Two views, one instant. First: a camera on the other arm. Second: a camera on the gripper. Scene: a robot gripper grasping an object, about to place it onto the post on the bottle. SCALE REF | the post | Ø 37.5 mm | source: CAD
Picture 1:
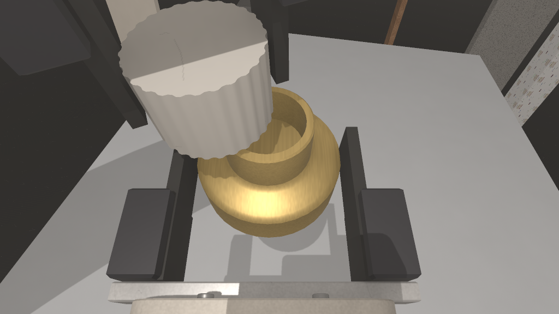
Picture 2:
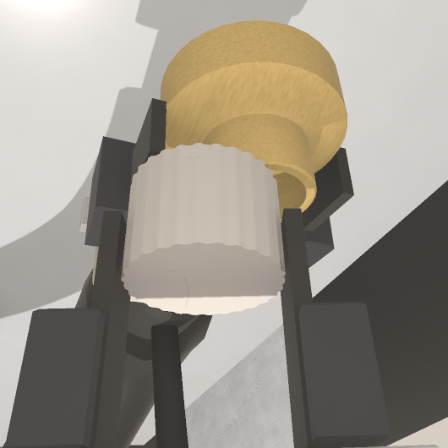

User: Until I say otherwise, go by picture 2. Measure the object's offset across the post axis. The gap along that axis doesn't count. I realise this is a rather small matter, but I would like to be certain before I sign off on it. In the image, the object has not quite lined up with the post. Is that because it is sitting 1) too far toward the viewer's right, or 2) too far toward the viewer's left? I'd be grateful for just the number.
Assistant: 2

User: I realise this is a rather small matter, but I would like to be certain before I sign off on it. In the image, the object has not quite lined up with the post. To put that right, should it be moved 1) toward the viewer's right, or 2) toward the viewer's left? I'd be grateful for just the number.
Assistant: 1

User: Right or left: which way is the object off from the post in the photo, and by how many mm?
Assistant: Left, 17 mm

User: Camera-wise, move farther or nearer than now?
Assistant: Farther

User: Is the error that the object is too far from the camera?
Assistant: No

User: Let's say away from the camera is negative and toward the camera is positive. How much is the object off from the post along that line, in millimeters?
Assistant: +10 mm

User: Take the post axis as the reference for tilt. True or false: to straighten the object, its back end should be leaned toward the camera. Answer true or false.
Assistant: false

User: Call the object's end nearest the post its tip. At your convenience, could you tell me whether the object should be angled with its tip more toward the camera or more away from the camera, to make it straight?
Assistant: Toward

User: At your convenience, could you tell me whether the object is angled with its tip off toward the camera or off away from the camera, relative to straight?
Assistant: Away
